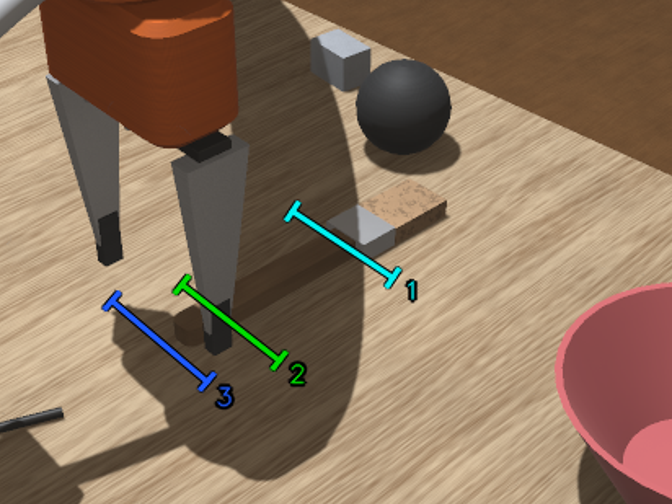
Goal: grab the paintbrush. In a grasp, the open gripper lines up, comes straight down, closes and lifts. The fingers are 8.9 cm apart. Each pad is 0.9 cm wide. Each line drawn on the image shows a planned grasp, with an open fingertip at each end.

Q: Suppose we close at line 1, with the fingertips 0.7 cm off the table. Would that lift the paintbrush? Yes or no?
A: Yes
